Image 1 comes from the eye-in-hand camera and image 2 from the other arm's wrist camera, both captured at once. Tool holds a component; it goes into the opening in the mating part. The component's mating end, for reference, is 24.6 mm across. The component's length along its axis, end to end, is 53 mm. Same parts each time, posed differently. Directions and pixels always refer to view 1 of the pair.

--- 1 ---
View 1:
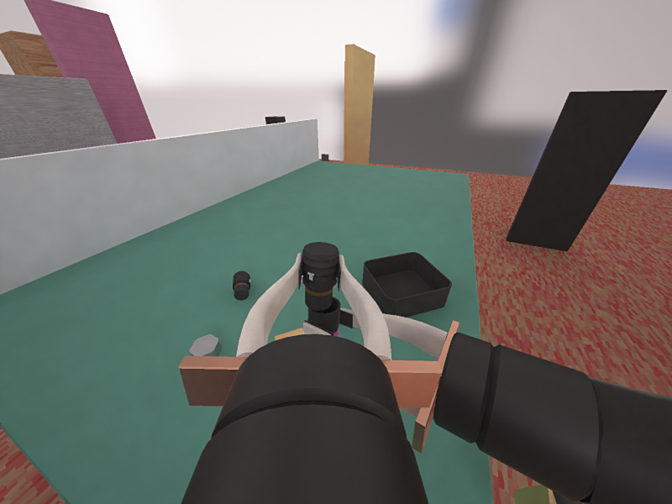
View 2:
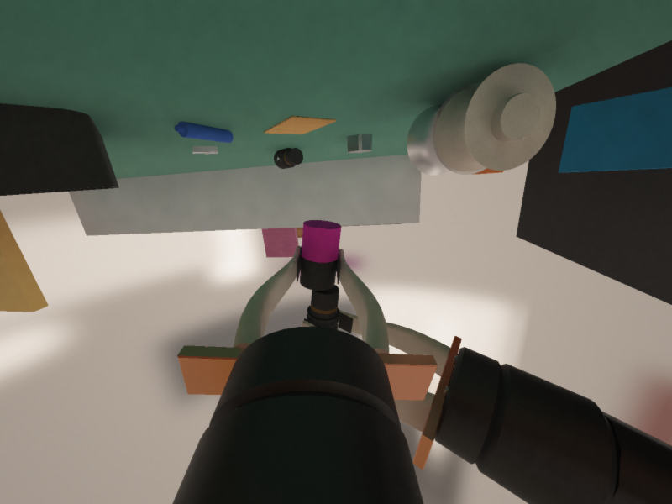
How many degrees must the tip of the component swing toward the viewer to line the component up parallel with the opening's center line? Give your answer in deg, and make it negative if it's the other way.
0

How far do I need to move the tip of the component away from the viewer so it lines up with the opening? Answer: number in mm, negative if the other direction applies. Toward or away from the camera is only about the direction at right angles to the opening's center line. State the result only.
5.7

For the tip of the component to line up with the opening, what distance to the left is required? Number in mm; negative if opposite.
-5.7
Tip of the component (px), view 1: (318, 302)

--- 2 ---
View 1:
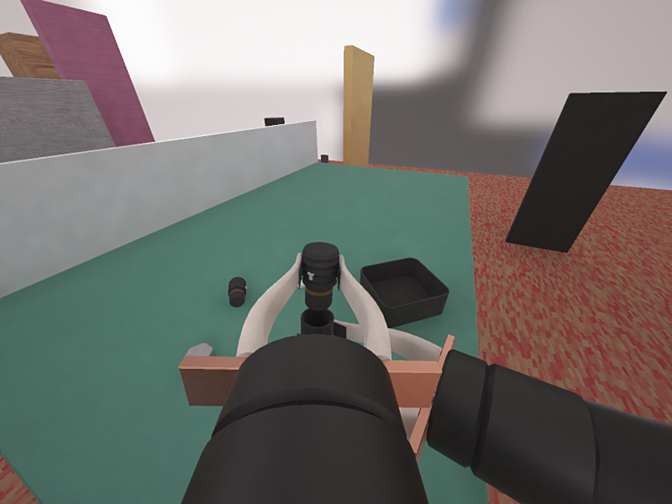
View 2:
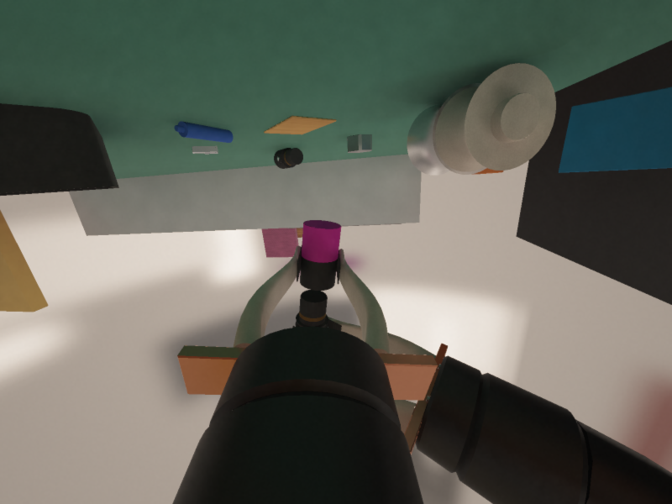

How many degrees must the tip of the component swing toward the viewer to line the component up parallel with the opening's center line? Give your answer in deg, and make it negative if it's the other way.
0

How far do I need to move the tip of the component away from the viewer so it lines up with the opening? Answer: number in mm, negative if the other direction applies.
-2.4
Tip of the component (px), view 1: (318, 302)

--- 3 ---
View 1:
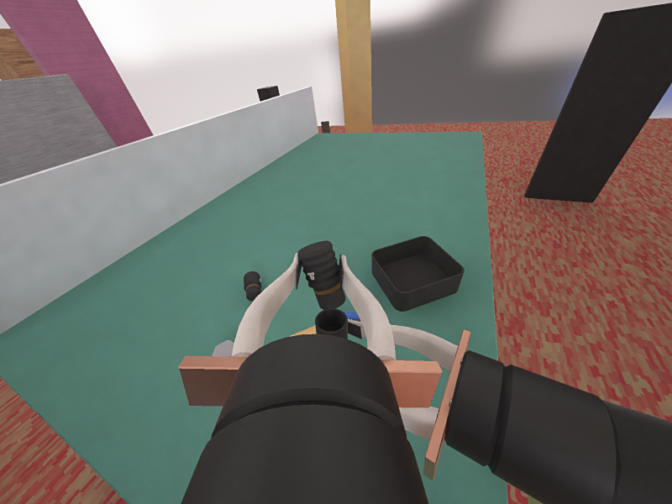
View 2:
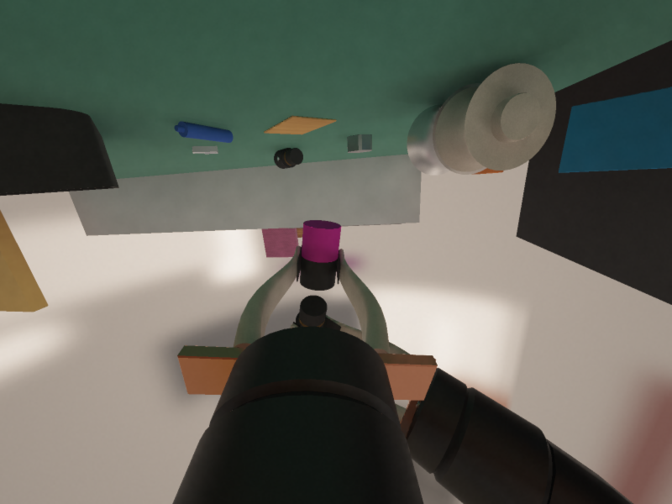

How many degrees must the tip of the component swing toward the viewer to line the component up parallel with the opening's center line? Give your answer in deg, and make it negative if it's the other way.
-15

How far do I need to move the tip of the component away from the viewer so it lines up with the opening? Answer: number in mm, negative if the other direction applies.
0.2

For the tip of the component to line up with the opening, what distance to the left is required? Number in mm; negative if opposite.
2.4
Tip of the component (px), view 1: (332, 302)
